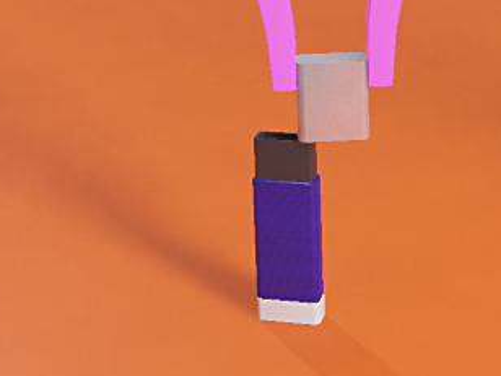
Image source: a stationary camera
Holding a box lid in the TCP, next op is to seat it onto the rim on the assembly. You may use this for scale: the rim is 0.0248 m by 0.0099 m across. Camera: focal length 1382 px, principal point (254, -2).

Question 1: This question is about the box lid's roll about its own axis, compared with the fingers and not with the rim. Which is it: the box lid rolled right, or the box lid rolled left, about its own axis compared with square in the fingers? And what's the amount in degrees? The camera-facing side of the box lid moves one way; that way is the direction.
right, 1 deg

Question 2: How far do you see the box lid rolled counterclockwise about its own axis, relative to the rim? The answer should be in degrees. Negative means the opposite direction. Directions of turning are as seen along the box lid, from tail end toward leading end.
+17

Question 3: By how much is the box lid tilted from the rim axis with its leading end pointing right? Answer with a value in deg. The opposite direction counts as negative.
0

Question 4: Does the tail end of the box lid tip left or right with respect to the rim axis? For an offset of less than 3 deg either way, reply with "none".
none

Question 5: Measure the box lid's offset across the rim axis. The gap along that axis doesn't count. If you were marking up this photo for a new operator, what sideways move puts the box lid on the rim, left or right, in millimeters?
Left, 20 mm

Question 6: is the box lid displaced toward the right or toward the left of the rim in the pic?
toward the right

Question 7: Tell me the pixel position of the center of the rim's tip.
(284, 136)

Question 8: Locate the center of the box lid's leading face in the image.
(332, 136)

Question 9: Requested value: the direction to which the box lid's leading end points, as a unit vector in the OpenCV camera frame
[0.04, 0.97, 0.23]

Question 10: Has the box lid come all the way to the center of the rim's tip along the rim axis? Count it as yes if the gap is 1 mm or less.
yes

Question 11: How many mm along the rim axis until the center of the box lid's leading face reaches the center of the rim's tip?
0 mm

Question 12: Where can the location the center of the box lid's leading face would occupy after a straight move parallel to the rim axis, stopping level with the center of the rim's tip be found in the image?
(332, 136)

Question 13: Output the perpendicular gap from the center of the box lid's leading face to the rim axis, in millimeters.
20 mm

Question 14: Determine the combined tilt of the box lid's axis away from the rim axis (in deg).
0 deg
